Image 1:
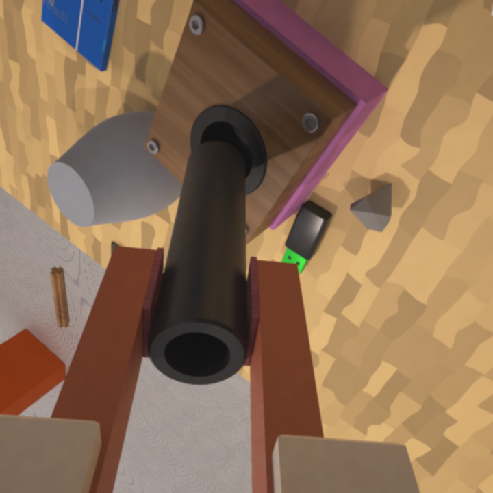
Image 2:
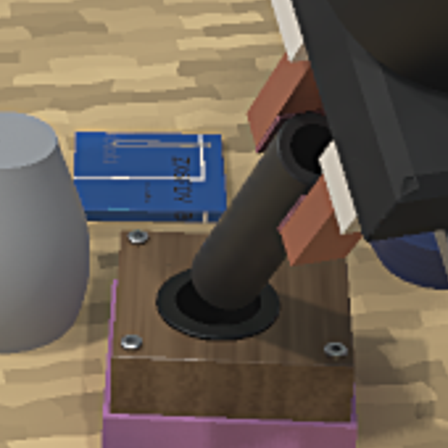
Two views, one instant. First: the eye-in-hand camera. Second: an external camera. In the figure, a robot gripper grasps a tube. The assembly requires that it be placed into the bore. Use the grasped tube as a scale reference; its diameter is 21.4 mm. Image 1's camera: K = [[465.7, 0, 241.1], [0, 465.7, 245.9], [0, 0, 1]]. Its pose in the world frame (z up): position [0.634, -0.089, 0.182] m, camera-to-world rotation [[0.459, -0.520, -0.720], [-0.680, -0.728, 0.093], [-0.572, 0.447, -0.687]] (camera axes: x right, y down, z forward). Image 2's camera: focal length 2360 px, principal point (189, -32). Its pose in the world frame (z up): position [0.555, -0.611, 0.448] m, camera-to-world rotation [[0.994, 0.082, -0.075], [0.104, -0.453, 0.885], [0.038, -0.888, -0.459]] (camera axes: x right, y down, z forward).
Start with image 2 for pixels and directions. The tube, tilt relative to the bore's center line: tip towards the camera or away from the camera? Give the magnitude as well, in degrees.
Away, 32.3°
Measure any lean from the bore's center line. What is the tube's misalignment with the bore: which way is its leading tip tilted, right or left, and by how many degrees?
Left, 14.0 degrees
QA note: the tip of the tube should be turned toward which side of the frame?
Right
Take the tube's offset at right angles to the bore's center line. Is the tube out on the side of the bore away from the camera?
No
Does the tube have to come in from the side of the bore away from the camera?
No
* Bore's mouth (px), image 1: (225, 153)
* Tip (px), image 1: (216, 168)
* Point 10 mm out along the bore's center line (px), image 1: (209, 161)
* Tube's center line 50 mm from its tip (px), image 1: (207, 249)
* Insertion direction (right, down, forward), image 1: [0.57, -0.45, 0.69]
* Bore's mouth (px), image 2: (218, 300)
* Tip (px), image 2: (226, 274)
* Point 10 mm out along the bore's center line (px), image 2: (219, 272)
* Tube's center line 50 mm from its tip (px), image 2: (275, 206)
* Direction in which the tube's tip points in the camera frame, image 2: [-0.25, 0.48, 0.84]
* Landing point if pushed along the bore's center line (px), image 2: (224, 309)
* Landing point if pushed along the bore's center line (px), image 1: (235, 157)
